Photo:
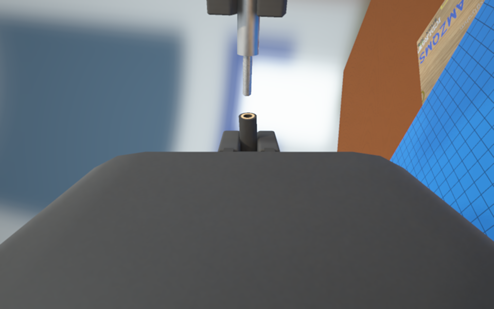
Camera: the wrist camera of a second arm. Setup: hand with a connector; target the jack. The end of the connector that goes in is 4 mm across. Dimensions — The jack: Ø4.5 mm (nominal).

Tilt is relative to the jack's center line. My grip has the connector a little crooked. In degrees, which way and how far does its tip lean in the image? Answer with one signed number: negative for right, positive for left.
3°

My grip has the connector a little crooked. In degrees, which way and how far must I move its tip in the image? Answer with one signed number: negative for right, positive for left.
-3°

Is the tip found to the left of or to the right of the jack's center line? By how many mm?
0.1 mm left

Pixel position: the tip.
[247, 95]

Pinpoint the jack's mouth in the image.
[247, 116]

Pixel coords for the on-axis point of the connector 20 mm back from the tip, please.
[247, 48]

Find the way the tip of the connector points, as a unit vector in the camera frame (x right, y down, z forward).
[-0.02, 0.84, 0.54]

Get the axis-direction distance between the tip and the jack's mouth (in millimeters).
9.7

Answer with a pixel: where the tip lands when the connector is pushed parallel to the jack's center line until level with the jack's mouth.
[247, 114]
